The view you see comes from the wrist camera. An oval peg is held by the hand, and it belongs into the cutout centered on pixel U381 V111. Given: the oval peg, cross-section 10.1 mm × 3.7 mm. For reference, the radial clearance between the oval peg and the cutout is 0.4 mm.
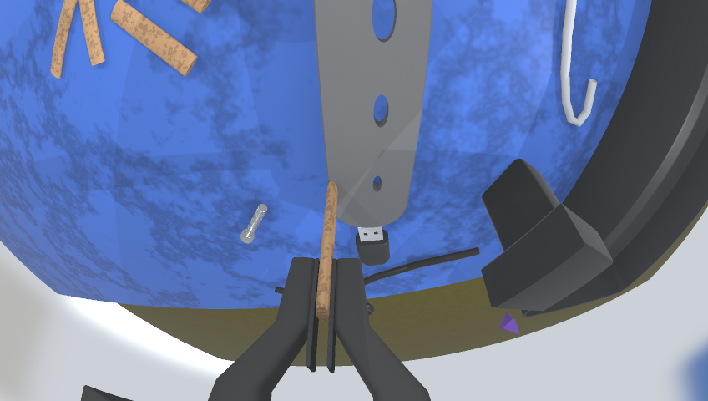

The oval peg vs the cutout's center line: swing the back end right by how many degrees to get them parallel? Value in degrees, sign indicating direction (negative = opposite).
0
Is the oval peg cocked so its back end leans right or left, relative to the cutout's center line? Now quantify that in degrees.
0°
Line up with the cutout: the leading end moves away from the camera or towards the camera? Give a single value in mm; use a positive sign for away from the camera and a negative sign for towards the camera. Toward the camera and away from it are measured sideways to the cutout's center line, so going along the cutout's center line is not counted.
-31.5
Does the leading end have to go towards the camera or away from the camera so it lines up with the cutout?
Towards
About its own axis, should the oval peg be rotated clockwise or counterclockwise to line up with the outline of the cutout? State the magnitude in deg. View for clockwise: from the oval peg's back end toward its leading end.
Counterclockwise, 1°
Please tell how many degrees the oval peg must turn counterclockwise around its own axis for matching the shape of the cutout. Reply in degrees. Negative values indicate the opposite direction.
1
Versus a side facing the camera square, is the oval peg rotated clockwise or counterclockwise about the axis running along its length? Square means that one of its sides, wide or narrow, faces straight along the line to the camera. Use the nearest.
Counterclockwise
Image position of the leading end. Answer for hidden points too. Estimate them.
[332, 191]
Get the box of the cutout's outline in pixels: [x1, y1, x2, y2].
[373, 95, 388, 127]
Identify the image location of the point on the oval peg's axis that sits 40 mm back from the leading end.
[324, 292]
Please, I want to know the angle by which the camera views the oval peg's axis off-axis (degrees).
43°
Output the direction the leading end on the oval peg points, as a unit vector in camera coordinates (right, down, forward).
[0.00, -0.70, 0.71]
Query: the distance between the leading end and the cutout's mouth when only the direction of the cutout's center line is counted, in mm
1.1 mm
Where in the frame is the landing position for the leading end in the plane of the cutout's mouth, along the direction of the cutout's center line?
[332, 189]
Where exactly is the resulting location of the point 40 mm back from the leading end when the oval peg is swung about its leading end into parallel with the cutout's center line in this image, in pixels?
[324, 292]
